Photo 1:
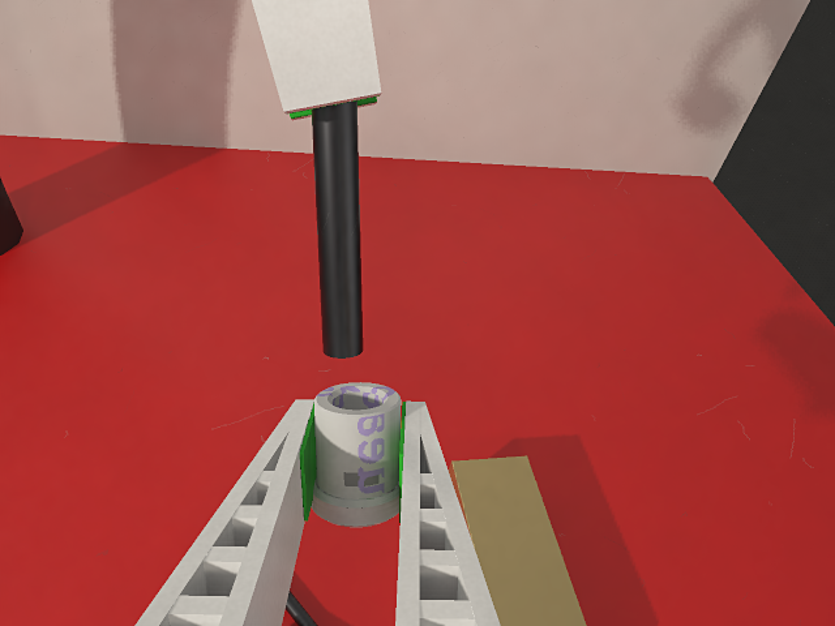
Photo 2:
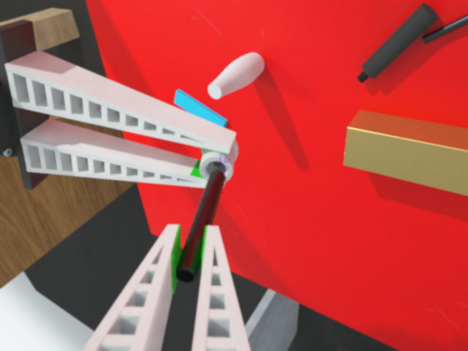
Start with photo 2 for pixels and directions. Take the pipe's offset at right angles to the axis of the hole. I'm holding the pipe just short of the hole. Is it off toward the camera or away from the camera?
It's off toward the camera.
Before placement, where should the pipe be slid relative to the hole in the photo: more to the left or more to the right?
It should be slid more to the left.
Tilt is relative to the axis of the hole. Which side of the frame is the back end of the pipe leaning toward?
Left
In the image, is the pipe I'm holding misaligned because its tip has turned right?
Yes
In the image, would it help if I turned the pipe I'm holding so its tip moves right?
No
